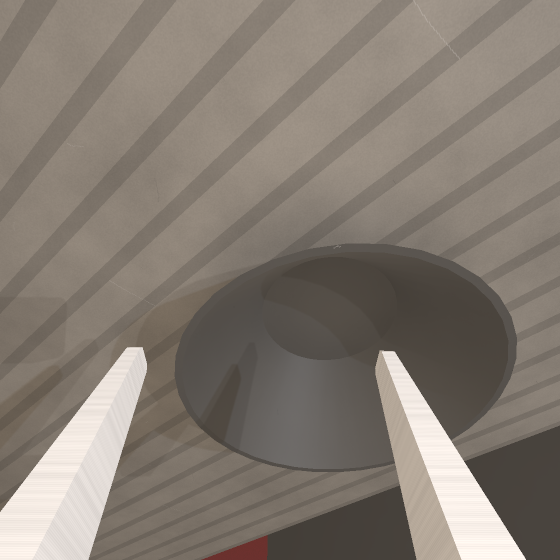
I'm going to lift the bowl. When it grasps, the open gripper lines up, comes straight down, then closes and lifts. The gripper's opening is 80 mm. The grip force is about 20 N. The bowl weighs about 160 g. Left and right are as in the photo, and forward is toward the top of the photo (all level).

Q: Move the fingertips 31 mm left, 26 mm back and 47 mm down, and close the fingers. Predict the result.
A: It swings in the fingers, since they grip too far from its center of mass.

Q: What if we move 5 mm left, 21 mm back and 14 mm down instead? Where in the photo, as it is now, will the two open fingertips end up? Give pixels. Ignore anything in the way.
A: (152, 367) and (349, 370)

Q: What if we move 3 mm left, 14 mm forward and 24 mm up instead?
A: (98, 387) and (394, 391)
